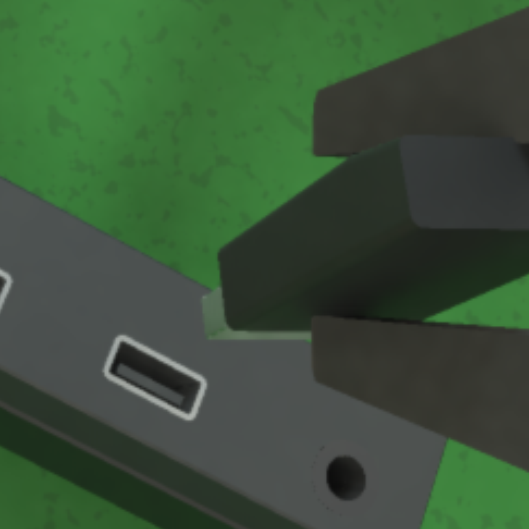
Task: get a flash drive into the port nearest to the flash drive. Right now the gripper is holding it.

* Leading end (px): (256, 318)
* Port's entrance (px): (155, 377)
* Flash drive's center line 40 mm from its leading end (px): (470, 200)
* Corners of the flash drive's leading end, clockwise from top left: (200, 297), (307, 298), (313, 340), (204, 339)
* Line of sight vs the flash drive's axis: 27.9°
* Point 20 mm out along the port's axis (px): (229, 357)
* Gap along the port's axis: 35.7 mm
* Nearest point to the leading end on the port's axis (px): (300, 338)
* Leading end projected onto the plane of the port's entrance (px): (119, 361)

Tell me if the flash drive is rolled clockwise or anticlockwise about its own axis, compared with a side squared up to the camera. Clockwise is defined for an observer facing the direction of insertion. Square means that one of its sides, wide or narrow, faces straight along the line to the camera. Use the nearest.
Clockwise

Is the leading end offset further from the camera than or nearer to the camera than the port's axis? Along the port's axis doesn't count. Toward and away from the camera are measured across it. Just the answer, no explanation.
Nearer

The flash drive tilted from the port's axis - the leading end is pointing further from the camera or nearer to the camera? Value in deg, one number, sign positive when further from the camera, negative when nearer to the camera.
3.1

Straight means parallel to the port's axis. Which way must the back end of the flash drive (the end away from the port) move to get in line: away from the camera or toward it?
Away from the camera

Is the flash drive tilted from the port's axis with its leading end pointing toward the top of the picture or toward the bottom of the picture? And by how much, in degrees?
Down, 5.4°

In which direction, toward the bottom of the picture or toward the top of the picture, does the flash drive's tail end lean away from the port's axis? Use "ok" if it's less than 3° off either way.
Up

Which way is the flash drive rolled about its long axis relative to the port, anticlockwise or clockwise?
Anticlockwise

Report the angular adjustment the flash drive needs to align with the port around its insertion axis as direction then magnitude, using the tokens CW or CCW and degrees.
CW 26.3
